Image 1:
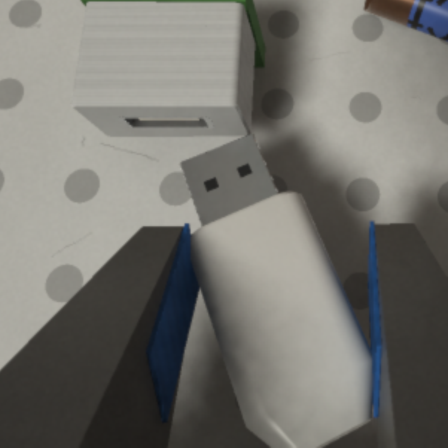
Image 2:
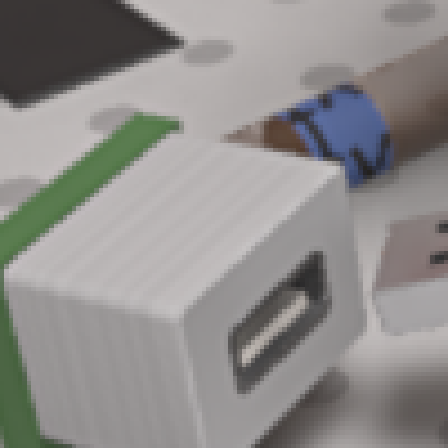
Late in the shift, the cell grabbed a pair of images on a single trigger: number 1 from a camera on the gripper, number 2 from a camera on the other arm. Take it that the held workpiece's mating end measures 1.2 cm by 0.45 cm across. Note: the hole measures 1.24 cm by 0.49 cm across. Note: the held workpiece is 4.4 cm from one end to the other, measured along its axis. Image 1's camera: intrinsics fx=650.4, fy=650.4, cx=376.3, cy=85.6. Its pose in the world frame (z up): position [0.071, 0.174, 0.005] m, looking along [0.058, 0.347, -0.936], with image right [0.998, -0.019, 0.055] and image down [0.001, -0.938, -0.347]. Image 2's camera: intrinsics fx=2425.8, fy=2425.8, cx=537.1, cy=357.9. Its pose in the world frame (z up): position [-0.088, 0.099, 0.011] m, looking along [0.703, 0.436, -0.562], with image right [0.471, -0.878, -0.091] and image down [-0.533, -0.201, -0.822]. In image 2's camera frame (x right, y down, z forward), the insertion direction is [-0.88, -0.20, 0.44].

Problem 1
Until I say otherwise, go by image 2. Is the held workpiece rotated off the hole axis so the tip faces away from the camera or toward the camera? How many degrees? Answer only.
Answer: toward, 12°
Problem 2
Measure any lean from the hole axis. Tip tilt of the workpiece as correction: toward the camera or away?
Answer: As correction, the tip should be tilted 12° away from the camera.
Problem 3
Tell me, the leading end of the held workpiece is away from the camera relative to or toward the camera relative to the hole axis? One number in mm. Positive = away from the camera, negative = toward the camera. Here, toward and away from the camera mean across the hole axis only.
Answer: 6.6
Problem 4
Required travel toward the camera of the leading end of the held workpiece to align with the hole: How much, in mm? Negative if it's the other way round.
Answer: 6.6
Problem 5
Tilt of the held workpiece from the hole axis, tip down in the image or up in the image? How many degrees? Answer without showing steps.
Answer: down, 24°
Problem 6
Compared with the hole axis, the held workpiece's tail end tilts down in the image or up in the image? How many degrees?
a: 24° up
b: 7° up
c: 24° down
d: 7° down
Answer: a
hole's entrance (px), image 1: [167, 122]
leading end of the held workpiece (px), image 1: [219, 153]
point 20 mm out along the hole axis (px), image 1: [155, 250]
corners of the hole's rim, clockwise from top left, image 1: [123, 118], [203, 117], [209, 126], [132, 127]
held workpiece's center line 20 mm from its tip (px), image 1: [263, 266]
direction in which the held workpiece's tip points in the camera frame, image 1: [-0.43, -0.77, 0.47]
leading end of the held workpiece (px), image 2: [387, 279]
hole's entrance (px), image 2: [280, 321]
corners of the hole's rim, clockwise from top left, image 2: [234, 336], [316, 258], [325, 307], [243, 386]
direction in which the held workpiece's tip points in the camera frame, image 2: [-0.96, 0.20, 0.21]
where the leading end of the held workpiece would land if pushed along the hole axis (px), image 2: [335, 267]
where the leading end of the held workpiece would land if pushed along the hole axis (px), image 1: [221, 122]
